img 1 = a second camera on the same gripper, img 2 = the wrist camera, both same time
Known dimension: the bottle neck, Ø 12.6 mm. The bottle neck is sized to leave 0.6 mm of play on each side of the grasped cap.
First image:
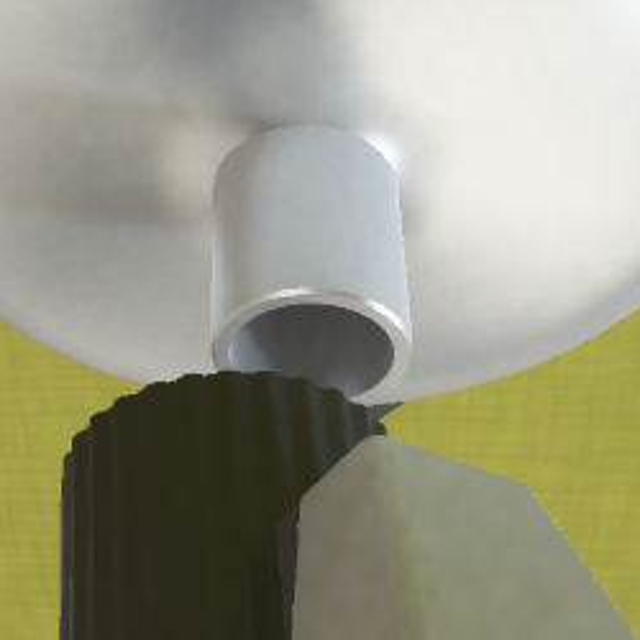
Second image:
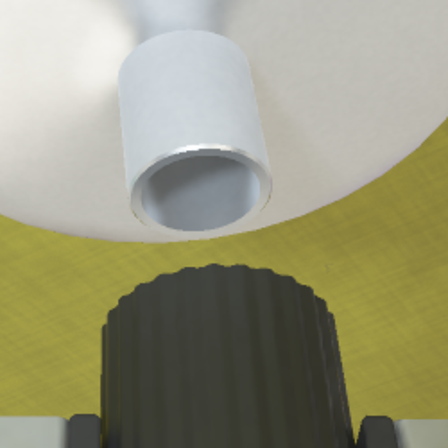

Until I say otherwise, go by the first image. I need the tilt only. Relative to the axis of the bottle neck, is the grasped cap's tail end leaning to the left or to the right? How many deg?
4 degrees right

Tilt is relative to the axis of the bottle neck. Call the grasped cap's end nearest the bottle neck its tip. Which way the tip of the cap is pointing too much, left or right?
It points too much to the left.

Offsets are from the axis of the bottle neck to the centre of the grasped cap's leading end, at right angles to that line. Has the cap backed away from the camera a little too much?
No

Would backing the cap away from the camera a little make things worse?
No

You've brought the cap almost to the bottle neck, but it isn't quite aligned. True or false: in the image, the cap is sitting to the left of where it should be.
True

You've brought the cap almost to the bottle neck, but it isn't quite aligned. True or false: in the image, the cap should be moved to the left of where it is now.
False

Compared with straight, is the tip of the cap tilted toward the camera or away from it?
The tip is tilted 2° away from the camera.

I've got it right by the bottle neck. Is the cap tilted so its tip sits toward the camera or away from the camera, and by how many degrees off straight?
Tip away from the camera, 2°
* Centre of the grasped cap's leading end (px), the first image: (229, 475)
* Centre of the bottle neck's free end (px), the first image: (311, 355)
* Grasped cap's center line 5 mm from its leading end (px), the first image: (234, 553)
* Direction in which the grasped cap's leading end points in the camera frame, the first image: [0.00, -0.62, 0.78]
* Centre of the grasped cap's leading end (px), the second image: (218, 337)
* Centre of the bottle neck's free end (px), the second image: (200, 194)
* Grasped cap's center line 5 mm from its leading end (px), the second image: (222, 391)
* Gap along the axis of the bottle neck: 10.4 mm
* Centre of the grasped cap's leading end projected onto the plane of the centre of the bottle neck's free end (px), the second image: (203, 234)
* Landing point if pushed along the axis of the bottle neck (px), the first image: (229, 329)
